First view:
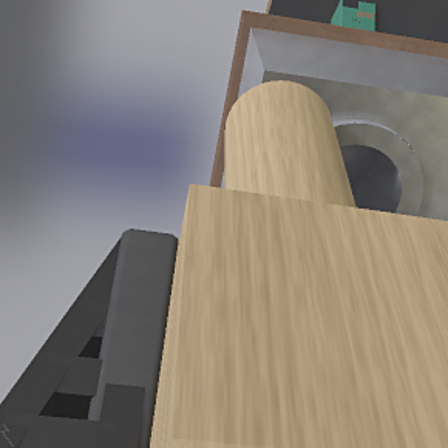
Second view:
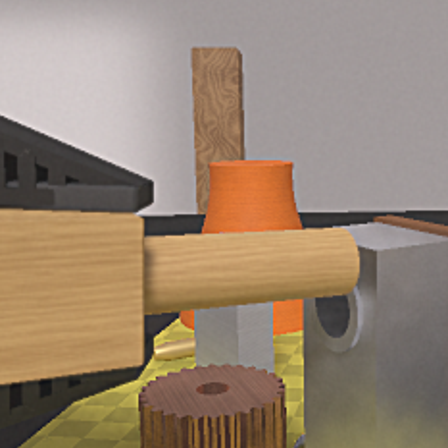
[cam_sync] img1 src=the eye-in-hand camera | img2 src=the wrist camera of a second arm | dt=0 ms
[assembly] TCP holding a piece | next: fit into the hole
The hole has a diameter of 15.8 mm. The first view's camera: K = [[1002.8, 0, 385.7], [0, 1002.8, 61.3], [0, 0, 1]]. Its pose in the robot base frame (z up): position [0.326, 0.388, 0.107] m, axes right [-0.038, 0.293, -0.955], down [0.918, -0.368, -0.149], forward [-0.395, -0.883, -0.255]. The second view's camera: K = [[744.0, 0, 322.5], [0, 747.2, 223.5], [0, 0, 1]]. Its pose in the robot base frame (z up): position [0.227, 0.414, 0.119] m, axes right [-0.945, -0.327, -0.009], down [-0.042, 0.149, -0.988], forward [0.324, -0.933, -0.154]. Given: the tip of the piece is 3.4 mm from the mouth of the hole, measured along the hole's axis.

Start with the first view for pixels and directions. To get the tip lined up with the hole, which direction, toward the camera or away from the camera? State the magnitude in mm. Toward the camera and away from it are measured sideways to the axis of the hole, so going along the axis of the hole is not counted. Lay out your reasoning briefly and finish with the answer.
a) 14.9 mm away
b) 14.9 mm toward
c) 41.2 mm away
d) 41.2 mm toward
The first view: tip at (279, 131), hole at (351, 192)
The second view: tip at (341, 261), hole at (331, 306)
Let g be the gap along the axis, d the offset away from the first view's camera, and s the offset to the right in the first view
s ≈ -7.0 mm
In the first view it looks -12.3 mm out along the axis: 0.44 g + 0.9 d + 0.05 s = -12.3
In the second view it looks -4.0 mm out along the axis: 0.85 g + 0.51 d - 0.11 s = -4.0
Solving: g = 3.3 mm, d = -14.9 mm
Answer: a
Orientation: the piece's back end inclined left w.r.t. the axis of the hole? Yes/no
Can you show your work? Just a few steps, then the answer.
Tip at (279, 131)
50 mm back along its center line: (305, 324)
If it were straight, that would be at (333, 310)
The difference has a component of 30.5 px left
At about 10.27 px/mm, that's 30.5 / 10.27 = 3.0 mm
Its back end leans asin(3.0 / 50) = 3° that way, so its tip points right
Answer: yes
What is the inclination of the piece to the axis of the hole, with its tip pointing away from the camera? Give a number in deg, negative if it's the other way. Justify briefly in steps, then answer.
Tip at (279, 131)
50 mm back along its center line: (305, 324)
If it were straight, that would be at (333, 310)
The difference has a component of 3.9 px away from the camera
At about 8.82 px/mm, that's 3.9 / 8.82 = 0.4 mm
Its back end leans asin(0.4 / 50) = 0° that way
Answer: 0
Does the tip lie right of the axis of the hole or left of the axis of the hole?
left
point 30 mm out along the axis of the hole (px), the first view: (393, 290)
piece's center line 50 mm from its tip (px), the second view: (127, 277)
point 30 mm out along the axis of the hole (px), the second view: (221, 326)
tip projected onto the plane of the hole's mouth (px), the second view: (353, 259)
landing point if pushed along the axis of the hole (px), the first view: (277, 123)
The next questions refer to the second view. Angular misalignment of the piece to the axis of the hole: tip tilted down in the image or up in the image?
down
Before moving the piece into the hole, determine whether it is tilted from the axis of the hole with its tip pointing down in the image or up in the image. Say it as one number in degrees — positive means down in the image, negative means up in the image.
3
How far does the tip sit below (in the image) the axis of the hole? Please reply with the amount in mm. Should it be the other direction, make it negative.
-10.4
